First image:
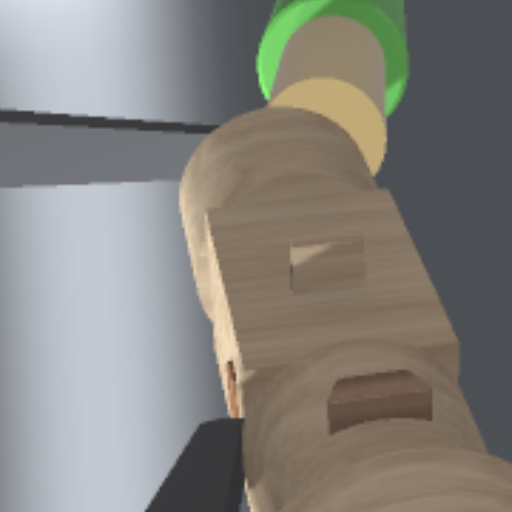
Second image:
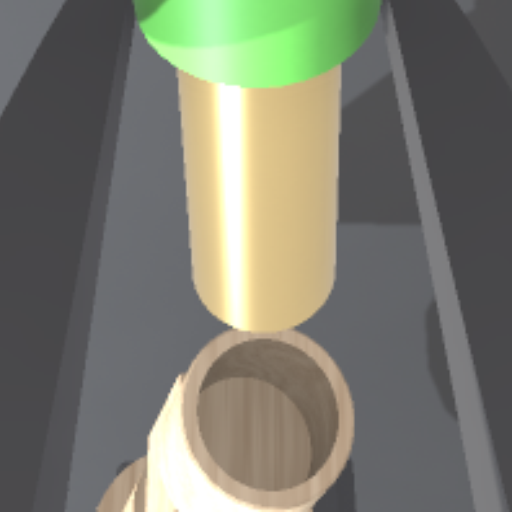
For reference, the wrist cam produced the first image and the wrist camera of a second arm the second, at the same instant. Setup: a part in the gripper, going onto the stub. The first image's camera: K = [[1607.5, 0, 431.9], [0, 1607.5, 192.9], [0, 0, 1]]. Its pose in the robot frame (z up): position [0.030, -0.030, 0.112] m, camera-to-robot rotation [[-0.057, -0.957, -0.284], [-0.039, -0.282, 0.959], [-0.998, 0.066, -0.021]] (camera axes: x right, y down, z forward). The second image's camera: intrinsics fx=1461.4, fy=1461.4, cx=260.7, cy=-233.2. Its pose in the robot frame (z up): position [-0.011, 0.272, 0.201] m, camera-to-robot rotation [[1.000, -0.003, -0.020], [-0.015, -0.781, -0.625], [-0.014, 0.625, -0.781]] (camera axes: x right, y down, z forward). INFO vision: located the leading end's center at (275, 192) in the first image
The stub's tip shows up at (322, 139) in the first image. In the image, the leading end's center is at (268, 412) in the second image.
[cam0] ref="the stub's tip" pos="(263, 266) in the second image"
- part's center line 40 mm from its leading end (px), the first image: (353, 430)
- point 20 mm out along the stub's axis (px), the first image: (315, 190)
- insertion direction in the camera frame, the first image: [-0.03, -0.28, 0.96]
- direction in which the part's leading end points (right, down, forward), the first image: [-0.24, -0.46, 0.85]
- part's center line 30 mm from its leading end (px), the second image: (218, 487)
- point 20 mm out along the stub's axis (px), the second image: (266, 374)
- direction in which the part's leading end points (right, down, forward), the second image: [0.20, -0.63, -0.75]
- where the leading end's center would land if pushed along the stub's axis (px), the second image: (265, 303)
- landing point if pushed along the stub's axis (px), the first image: (286, 140)
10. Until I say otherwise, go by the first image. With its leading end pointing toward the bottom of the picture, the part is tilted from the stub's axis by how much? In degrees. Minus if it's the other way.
-12
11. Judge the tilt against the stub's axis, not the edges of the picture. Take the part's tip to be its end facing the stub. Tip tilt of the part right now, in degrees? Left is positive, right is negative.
+12°
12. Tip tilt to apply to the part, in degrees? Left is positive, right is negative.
-12°
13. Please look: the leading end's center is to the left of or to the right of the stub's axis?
left
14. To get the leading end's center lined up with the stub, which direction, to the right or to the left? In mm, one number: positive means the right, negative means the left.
4.0
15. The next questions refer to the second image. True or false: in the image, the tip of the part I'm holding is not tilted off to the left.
True
